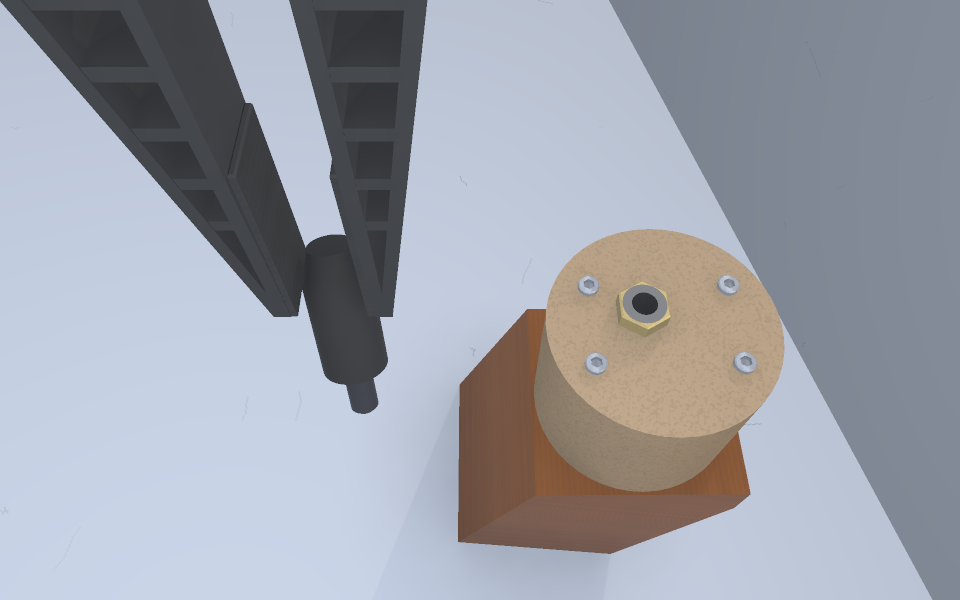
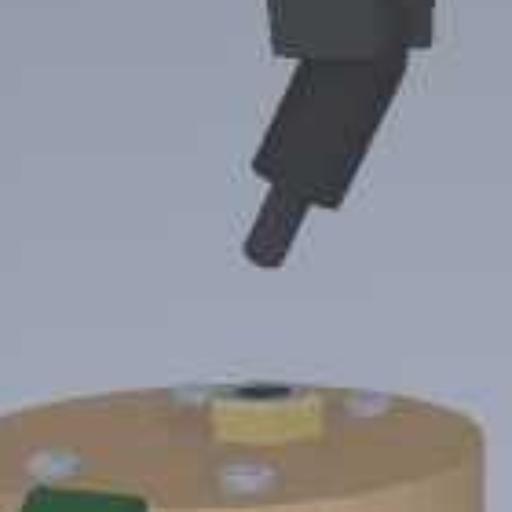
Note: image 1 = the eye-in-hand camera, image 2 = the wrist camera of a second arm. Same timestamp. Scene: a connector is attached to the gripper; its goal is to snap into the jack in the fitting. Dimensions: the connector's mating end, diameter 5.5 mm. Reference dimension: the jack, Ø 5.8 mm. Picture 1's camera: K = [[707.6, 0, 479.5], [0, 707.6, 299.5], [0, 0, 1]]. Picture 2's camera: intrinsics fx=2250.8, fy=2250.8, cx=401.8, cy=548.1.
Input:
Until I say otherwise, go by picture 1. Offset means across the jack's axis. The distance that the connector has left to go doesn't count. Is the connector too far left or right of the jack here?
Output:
left
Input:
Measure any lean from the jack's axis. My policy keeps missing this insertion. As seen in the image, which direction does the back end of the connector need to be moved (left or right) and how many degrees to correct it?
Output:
Right, 8 degrees
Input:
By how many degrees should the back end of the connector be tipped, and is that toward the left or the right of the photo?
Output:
8°, toward the right.
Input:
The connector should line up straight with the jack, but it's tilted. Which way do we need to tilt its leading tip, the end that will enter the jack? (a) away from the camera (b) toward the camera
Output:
a
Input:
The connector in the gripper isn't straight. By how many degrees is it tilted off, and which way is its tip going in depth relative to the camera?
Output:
26°, tip toward the camera
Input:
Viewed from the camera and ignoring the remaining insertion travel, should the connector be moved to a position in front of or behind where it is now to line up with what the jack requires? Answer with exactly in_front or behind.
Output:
behind
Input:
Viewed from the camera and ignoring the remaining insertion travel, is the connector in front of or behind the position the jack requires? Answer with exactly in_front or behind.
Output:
in_front
